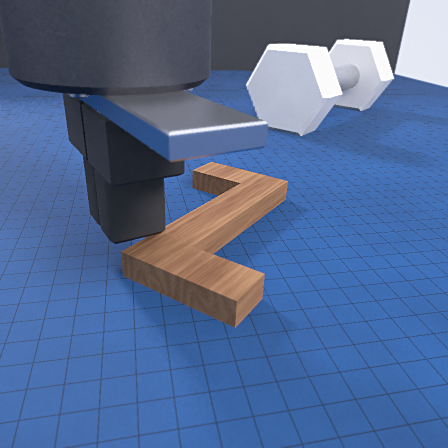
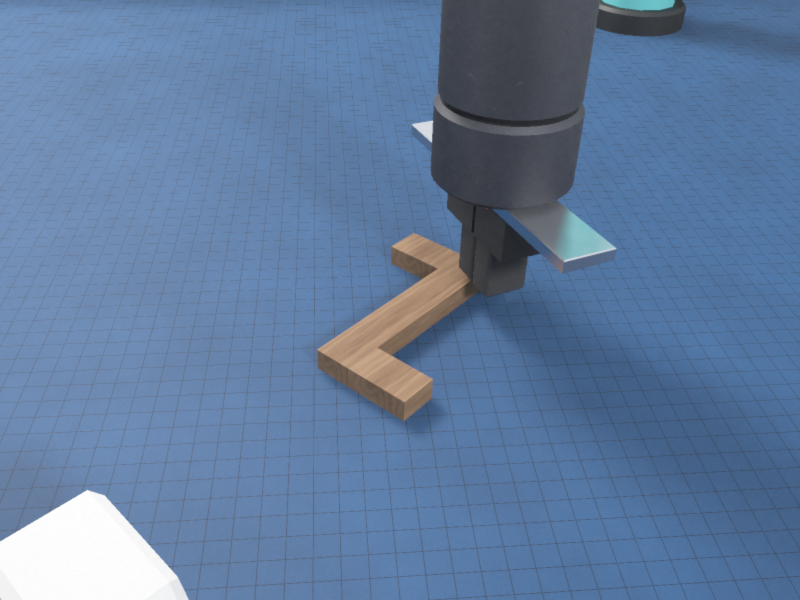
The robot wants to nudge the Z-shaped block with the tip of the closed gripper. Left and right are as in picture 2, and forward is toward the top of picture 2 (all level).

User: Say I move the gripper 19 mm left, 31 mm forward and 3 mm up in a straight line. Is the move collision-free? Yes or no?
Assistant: Yes
